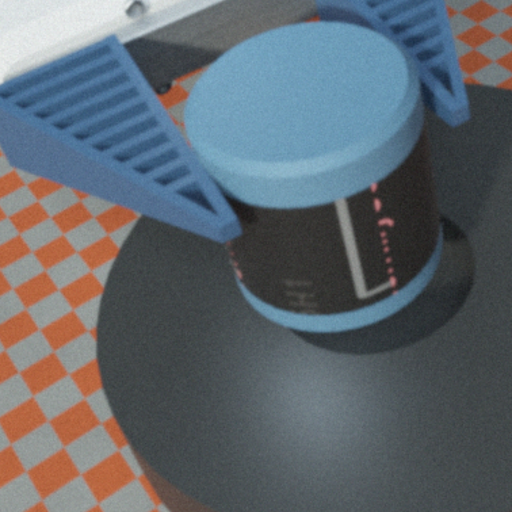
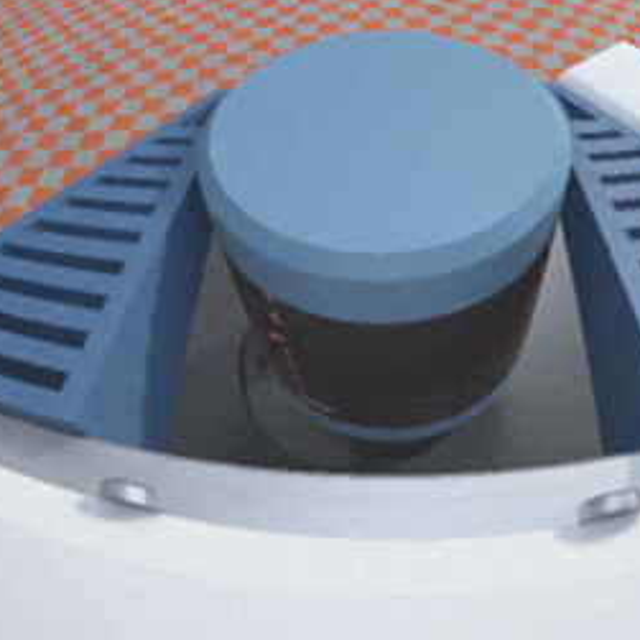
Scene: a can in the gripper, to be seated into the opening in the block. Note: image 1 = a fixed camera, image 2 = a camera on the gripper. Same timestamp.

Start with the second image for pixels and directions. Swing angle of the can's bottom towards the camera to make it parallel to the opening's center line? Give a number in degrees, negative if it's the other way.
-1

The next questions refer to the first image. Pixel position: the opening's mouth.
[373, 272]

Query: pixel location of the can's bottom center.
[339, 254]

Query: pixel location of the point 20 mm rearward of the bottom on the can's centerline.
[324, 192]

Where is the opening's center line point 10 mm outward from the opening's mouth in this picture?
[366, 243]

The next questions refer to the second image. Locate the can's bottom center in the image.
[392, 326]

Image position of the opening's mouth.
[358, 356]

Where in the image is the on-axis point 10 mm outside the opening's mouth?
[354, 332]

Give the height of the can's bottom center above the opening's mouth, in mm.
11.6

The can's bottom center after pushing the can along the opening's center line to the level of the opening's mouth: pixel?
[394, 354]

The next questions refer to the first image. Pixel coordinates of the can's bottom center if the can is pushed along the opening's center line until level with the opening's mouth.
[348, 287]

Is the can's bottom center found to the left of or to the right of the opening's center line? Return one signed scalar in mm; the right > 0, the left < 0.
-6.5

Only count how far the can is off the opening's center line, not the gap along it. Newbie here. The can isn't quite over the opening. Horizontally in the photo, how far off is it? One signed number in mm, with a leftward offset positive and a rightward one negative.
+6.5 mm
